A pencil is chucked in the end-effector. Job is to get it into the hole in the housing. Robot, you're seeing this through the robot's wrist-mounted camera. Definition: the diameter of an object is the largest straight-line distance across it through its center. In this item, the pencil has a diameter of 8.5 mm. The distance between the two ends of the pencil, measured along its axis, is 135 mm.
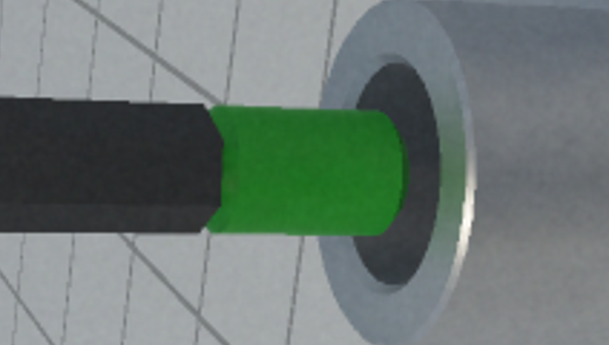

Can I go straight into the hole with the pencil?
Yes. It's lined up and straight, so slide it straight in.
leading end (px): (387, 173)
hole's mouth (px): (383, 173)
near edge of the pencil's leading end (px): (409, 174)
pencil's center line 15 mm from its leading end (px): (179, 168)
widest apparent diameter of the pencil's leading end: 95 px
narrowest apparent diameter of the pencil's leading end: 42 px
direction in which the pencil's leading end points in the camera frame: [0.92, 0.02, 0.38]
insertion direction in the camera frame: [0.92, 0.01, 0.38]

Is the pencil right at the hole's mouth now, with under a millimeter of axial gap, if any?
yes
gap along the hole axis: 0 mm
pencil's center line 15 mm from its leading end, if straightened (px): (179, 169)
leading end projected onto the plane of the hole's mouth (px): (389, 173)
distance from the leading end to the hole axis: 1 mm
